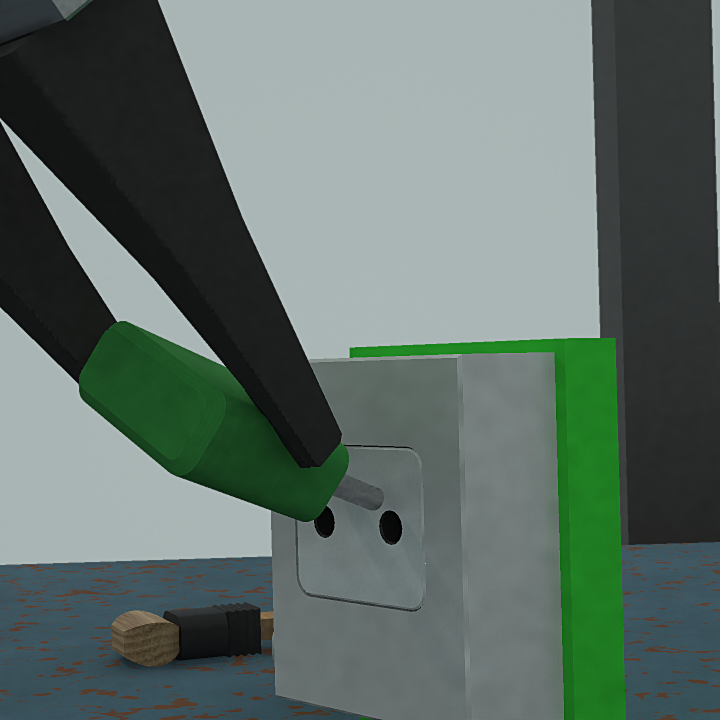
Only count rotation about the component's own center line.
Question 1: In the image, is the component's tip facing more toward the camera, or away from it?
Away
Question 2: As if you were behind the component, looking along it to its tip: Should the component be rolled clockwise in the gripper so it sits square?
No
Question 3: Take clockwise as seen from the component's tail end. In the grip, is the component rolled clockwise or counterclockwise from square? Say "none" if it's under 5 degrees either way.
Clockwise
